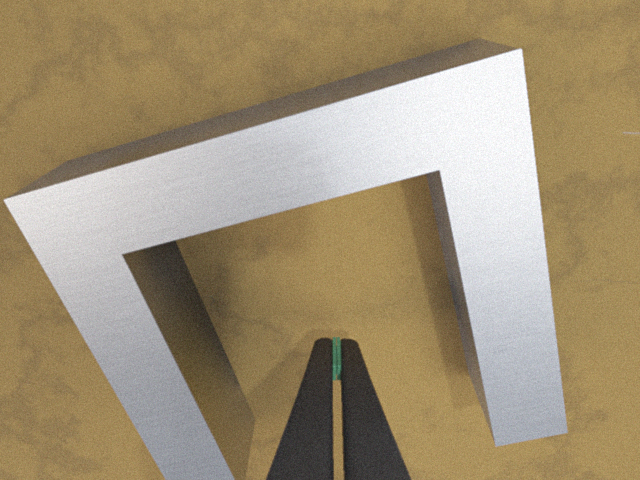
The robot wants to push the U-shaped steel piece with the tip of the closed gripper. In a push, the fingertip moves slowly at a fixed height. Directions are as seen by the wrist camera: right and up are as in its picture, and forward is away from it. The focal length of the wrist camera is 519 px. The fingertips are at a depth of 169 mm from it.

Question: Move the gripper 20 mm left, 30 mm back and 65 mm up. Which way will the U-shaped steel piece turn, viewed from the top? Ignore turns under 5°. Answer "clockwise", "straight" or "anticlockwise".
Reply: straight
